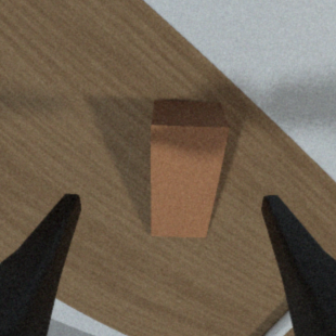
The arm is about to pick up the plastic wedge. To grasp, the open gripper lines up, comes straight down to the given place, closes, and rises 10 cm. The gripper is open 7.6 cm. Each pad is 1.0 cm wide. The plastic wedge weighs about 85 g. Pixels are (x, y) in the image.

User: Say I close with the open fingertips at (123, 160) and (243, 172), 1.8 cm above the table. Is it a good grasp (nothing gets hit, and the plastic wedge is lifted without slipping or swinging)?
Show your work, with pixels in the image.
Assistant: Way in: clear.
The fingers overlap it by 1.0 cm from their tips.
Width at the pads: 4.2 cm
Once gripped, the pads press on it head-on.
Weight: about 85 g
Center of mass: (184, 166), 0.2 cm horizontally from the middle of where it's gripped
The pads can hold that.
Answer: Yes
